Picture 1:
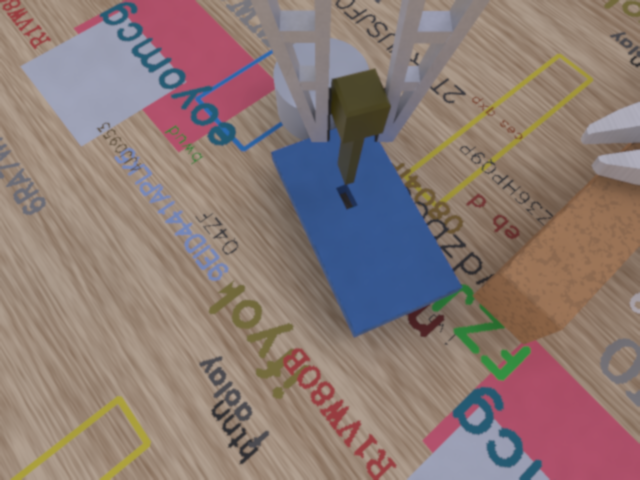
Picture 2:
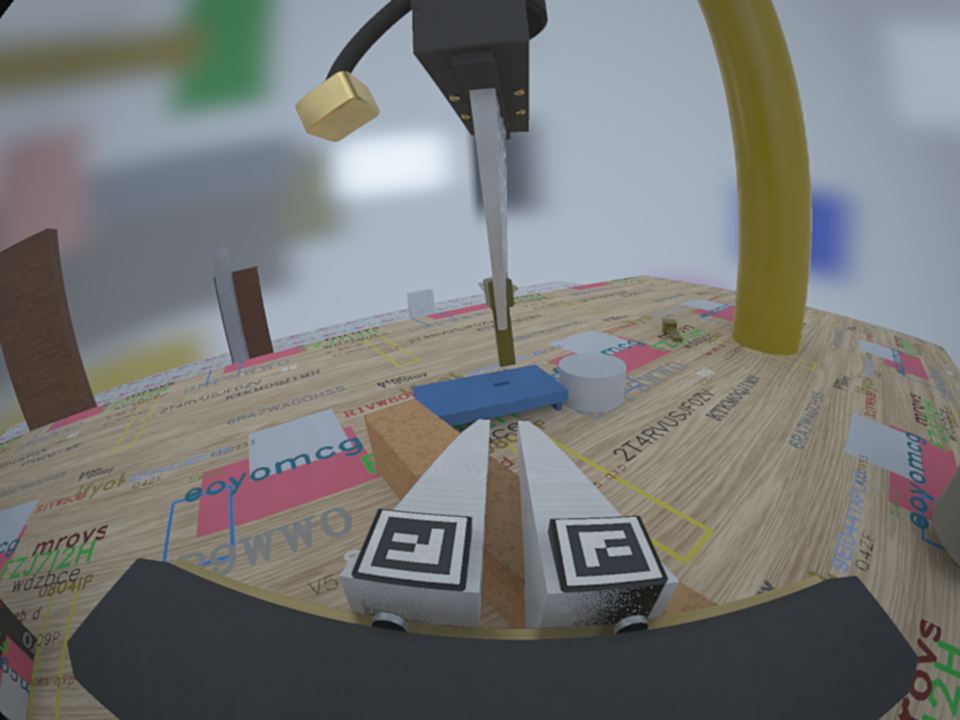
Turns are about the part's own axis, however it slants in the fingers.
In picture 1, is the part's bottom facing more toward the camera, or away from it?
away
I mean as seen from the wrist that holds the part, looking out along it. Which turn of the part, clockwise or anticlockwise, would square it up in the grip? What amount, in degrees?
clockwise, 18 deg
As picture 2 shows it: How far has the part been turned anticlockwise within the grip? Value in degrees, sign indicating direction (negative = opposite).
+18
